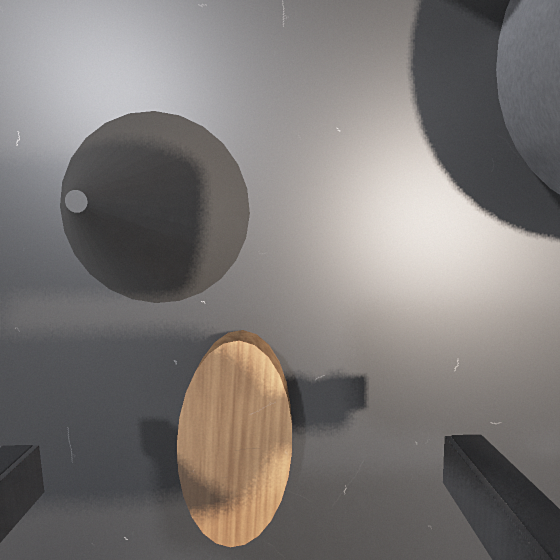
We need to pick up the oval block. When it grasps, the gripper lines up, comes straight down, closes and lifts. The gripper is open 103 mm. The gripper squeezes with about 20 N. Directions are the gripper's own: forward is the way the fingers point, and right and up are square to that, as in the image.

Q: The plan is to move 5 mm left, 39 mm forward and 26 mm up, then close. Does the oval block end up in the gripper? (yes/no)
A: no
